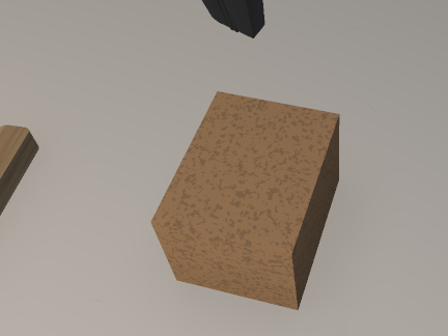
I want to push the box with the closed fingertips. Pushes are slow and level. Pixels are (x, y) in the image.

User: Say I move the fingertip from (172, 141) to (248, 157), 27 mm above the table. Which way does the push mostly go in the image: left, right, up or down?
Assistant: right

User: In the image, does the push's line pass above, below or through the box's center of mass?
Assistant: Above it

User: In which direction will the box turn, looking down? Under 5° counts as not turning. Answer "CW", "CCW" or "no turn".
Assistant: CW
